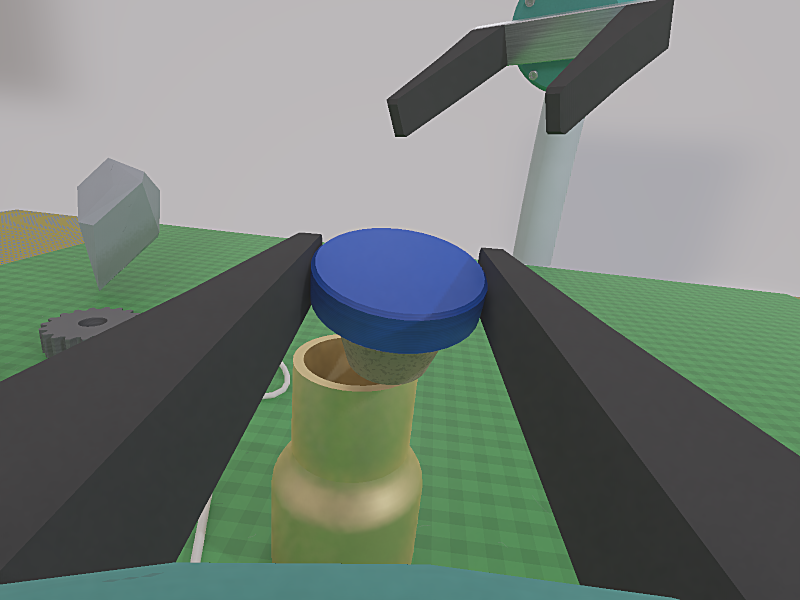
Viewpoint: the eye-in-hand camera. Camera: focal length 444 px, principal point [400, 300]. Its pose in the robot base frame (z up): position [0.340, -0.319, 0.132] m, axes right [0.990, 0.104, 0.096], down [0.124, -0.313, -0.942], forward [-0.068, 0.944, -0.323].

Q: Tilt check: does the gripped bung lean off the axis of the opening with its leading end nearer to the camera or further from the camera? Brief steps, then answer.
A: If it were straight, the gripped bung would be seen about 64° from end-on
It's seen about 49° from end-on
Its top leans 64 - 49 = 15° nearer to the camera, so its leading end points further from the camera
Answer: Further
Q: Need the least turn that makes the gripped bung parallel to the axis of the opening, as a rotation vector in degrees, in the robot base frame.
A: [-14, -3, 0]
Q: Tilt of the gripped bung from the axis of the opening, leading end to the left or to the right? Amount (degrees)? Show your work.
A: Leading end at [388, 355]
20 mm back along its center line: [396, 295]
If it were straight, that would be at [394, 287]
The difference has a component of 2.0 px to the right
At about 3.86 px/mm, that's 2.0 / 3.86 = 0.5 mm
Its top leans asin(0.5 / 20) = 1° that way, so its leading end points to the left
Answer: Left, 1°
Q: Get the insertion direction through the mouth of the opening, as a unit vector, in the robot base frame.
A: [0.00, 0.00, -1.00]
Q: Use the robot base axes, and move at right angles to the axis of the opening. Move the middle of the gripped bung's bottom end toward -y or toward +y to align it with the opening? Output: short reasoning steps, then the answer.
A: Move to the right ≈ -8.8 mm, along [0.99, 0.13, 0.00]
Move further from the camera ≈ 7.2 mm, along [-0.13, 0.99, 0.00]
y: -8.8 × 0.13 + 7.2 × 0.99 = 6.0 mm
Answer: +y
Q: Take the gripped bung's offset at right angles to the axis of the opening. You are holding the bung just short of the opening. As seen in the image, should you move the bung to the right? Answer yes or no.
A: No
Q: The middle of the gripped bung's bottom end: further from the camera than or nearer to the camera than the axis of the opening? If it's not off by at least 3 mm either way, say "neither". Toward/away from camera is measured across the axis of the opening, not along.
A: Nearer
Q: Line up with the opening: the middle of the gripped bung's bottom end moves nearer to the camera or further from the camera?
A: Further
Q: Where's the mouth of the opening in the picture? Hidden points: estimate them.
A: [357, 358]
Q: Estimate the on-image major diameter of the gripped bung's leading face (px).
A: 83 px
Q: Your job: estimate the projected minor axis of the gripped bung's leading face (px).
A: 54 px
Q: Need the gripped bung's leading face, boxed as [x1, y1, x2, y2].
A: [346, 330, 428, 384]
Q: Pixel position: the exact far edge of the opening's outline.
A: [360, 337]
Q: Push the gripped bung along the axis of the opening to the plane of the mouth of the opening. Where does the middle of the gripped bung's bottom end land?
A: [386, 372]
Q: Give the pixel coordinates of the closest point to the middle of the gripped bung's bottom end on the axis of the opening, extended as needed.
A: [358, 342]
